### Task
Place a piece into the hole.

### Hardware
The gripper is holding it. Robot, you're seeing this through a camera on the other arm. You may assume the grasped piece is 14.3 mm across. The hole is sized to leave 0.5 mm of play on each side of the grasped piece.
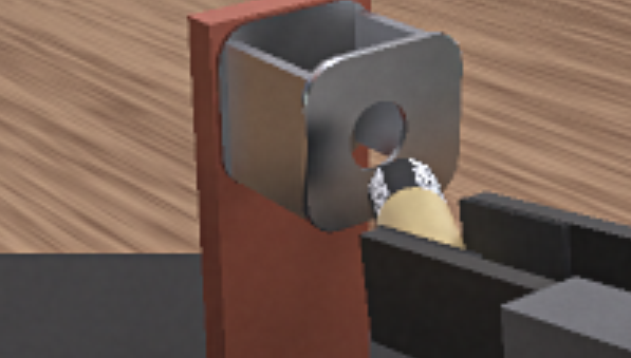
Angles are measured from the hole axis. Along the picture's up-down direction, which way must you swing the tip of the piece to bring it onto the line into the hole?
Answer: Downward

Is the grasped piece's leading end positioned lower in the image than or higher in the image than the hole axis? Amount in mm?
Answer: 8.1 mm lower

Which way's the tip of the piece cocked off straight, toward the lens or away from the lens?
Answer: Away

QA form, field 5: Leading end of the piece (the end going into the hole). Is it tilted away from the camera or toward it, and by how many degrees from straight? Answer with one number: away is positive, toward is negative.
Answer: 29°

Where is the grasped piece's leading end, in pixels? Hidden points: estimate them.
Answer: [402, 190]

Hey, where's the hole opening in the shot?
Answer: [378, 135]

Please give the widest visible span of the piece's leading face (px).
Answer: 70

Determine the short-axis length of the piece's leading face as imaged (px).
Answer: 64

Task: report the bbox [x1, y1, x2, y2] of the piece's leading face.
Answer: [368, 157, 437, 222]

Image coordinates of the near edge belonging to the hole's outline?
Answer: [355, 123]

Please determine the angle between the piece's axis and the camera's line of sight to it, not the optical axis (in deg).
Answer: 22

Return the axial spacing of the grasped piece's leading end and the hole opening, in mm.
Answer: 12.0

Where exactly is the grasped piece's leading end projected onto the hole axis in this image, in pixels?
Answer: [415, 152]

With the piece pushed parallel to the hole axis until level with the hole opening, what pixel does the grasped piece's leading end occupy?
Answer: [366, 172]
